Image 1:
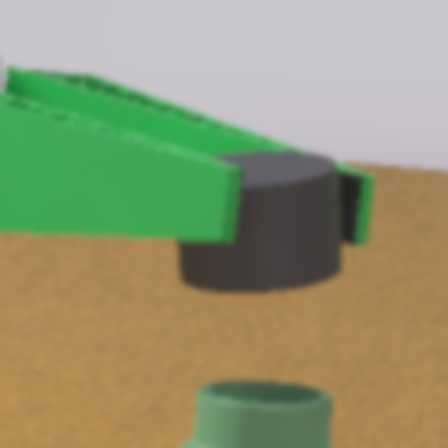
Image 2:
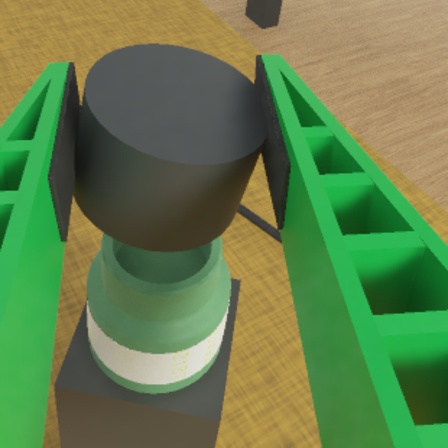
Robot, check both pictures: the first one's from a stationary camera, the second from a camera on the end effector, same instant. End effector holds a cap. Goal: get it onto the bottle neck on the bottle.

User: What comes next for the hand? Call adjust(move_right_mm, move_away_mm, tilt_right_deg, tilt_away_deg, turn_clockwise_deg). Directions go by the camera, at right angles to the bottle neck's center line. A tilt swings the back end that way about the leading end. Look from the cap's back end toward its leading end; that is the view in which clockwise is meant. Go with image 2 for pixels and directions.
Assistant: adjust(2.0, 5.1, -9, 1, 0)
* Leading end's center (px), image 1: (261, 273)
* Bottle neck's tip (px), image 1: (265, 392)
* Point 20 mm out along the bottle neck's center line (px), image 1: (271, 289)
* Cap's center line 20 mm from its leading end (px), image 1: (254, 171)
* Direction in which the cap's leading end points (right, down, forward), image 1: [0.06, 0.97, 0.22]
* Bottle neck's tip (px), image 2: (162, 241)
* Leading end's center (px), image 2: (156, 183)
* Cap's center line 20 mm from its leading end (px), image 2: (179, 100)
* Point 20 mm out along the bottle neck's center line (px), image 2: (167, 173)
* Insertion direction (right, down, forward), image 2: [-0.09, 0.80, 0.59]
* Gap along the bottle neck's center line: 2.22 cm
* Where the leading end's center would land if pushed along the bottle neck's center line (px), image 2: (151, 260)
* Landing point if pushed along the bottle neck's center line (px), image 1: (255, 386)
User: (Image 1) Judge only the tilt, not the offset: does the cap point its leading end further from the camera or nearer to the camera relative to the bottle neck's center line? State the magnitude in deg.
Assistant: Further, 5.5°
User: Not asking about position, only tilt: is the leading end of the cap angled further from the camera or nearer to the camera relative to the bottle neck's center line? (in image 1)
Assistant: Further
